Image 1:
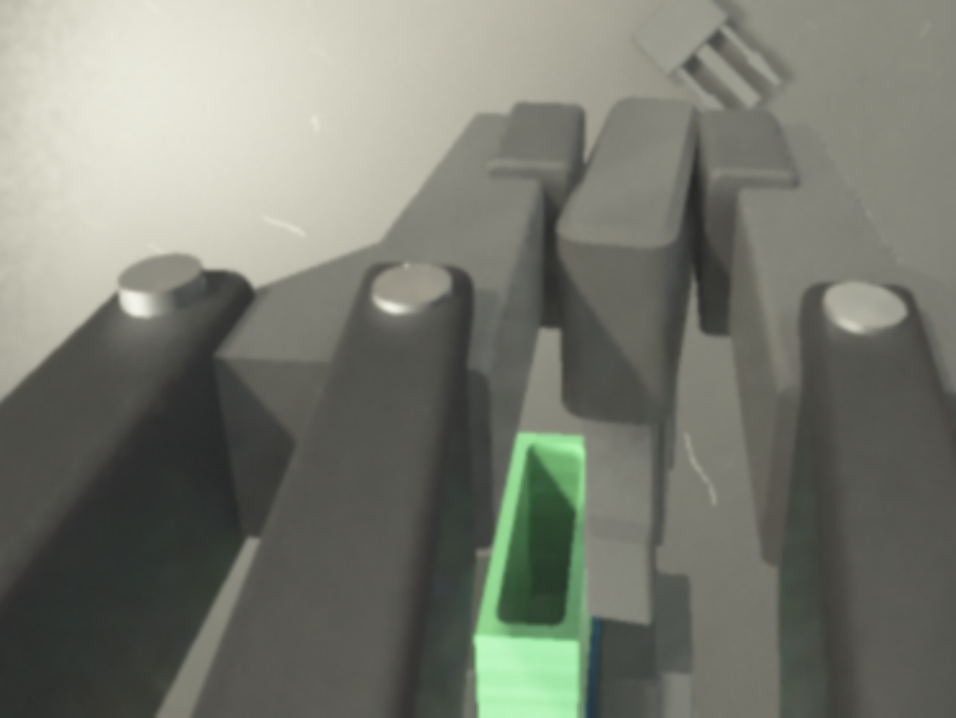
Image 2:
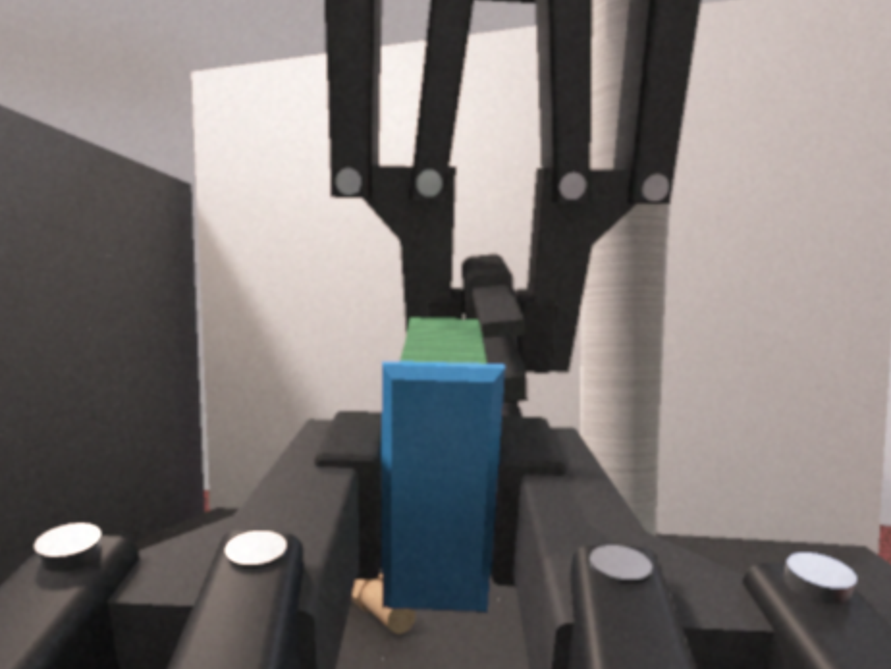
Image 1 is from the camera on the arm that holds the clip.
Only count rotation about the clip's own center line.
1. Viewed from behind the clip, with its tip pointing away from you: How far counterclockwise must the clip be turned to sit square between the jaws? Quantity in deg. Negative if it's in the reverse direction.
7
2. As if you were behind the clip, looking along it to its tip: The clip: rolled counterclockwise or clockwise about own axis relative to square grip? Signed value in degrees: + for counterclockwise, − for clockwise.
-7
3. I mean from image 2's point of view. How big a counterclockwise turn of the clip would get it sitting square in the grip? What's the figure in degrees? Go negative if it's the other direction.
-7
